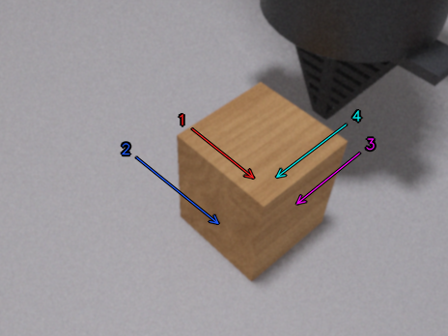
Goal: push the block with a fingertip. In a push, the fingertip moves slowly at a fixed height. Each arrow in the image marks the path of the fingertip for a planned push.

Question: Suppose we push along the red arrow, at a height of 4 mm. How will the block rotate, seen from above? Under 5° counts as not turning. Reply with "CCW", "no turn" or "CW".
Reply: CW
